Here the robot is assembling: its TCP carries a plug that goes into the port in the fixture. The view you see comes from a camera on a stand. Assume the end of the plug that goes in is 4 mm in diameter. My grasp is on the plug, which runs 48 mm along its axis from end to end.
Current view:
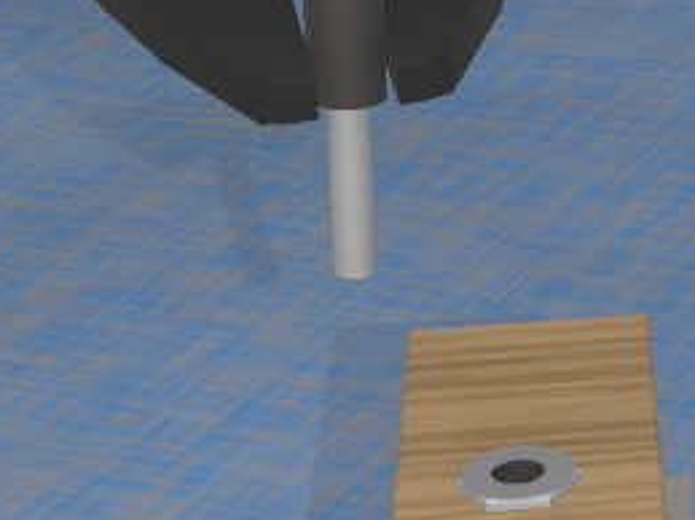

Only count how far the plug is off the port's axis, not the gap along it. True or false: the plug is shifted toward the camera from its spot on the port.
False
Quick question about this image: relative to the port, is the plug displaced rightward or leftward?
It's displaced leftward.
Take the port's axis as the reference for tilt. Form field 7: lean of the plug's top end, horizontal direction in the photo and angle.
Right, 4°
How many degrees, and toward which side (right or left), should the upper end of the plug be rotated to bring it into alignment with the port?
4° to the left
